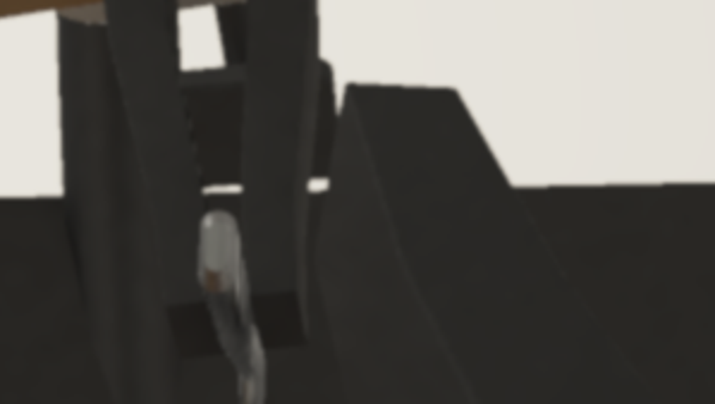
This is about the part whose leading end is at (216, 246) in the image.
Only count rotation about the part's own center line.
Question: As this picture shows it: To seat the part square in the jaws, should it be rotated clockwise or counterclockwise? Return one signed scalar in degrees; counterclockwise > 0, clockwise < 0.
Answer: 9
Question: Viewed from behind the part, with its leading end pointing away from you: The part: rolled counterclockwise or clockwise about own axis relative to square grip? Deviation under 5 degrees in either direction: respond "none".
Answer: counterclockwise
